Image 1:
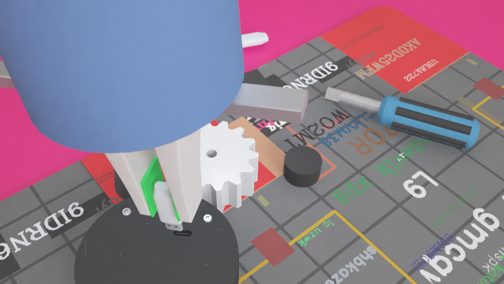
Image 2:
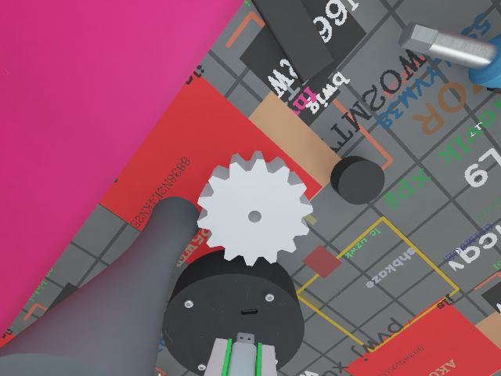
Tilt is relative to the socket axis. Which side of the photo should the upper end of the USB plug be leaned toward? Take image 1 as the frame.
The right.
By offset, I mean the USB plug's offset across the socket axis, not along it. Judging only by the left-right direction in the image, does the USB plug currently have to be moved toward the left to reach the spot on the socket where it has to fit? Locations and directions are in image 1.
No
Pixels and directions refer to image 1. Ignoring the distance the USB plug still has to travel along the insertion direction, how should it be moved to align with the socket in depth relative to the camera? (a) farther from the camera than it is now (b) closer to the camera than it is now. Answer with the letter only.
a
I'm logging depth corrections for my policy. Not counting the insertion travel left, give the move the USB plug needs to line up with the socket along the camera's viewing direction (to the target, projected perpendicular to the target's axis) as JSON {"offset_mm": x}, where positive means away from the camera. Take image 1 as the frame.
{"offset_mm": 3.2}
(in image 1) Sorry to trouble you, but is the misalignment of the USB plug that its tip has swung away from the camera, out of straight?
No
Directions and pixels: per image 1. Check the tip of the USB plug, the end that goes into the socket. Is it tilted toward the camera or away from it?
Toward the camera
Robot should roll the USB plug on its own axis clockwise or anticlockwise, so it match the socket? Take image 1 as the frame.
anticlockwise
